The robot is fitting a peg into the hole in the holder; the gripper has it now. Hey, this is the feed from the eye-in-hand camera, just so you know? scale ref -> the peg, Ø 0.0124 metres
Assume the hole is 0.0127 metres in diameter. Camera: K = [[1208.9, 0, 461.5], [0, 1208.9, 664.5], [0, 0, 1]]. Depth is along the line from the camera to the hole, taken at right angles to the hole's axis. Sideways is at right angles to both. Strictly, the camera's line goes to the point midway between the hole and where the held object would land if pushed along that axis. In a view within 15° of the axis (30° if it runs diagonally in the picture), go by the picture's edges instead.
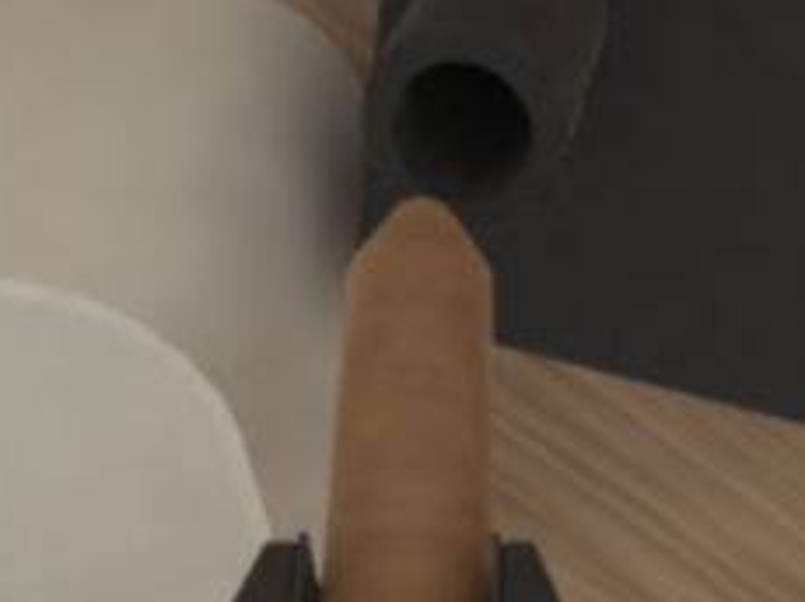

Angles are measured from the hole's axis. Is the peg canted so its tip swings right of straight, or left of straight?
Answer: Left
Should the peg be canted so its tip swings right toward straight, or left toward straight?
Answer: Right
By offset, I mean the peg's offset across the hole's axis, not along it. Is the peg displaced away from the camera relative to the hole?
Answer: Yes
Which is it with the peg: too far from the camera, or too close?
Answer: Too far from the camera, 6.5 mm.
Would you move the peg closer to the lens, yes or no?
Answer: Yes
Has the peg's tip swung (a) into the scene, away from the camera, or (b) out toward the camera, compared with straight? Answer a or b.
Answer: b
